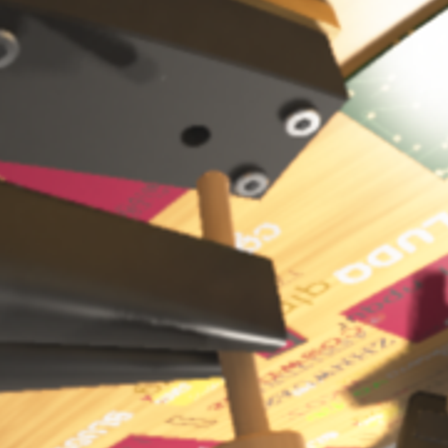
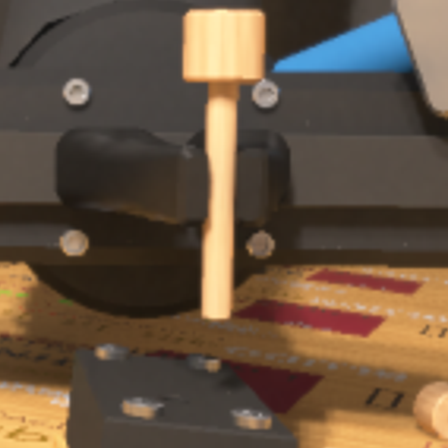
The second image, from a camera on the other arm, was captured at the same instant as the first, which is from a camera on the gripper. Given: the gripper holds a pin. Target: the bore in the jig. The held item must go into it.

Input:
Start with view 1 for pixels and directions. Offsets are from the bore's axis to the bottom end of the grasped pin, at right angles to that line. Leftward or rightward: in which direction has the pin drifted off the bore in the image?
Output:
Rightward
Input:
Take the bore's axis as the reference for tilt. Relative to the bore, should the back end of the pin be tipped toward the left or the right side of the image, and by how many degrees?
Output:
Toward the right side, 4 degrees
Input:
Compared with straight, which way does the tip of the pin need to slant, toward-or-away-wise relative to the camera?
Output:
Away from the camera
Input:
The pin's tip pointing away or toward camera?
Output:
toward
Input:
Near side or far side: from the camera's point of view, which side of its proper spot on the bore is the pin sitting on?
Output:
Near side
